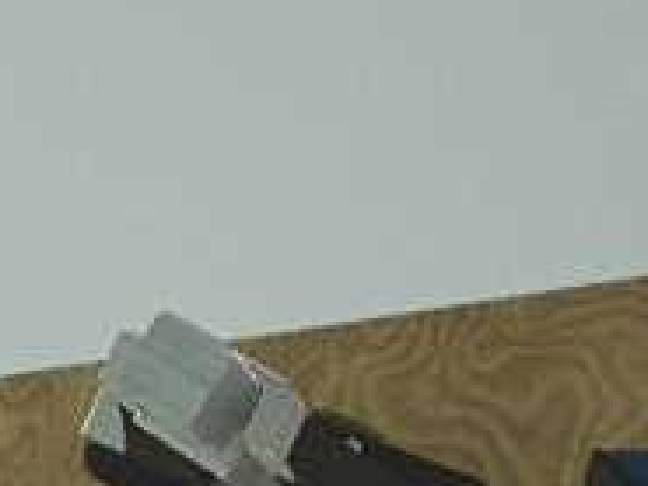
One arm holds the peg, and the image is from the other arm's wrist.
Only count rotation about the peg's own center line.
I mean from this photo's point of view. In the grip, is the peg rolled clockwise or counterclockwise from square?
clockwise

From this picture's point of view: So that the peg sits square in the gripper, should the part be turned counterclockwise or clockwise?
counterclockwise

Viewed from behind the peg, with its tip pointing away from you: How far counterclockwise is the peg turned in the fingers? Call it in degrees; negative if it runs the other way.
9

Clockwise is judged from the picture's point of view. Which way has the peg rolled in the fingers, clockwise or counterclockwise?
clockwise
